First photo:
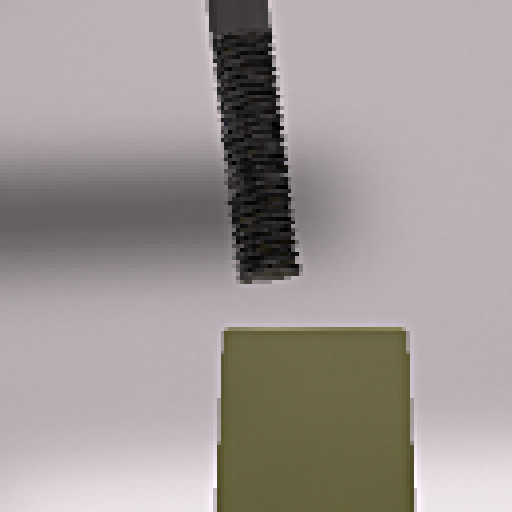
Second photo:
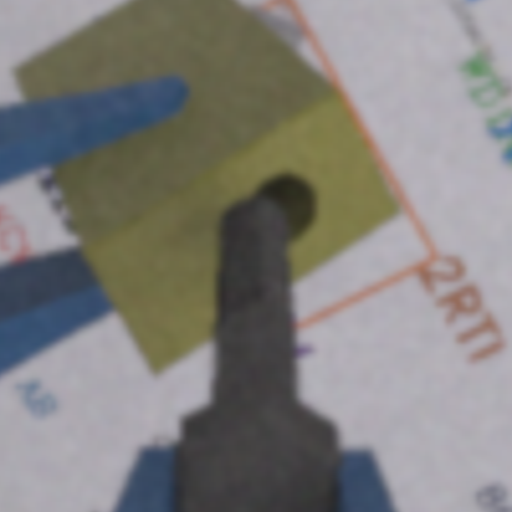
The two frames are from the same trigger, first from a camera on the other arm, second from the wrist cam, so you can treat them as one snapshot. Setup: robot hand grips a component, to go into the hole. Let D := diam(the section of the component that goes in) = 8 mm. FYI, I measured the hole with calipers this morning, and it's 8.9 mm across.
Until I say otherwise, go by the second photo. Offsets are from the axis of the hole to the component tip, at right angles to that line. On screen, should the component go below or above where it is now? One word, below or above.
below
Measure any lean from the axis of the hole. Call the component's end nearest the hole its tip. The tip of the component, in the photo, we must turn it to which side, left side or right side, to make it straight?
left
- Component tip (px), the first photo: (269,277)
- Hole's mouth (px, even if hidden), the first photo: (314,383)
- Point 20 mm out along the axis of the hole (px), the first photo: (314,219)
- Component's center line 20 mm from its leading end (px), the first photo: (250,112)
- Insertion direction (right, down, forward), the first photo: [0.00, 0.84, -0.54]
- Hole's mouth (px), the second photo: (283,209)
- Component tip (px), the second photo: (253,229)
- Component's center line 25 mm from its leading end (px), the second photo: (254,328)
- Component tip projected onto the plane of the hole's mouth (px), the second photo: (229,195)
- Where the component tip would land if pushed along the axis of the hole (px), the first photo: (267,372)
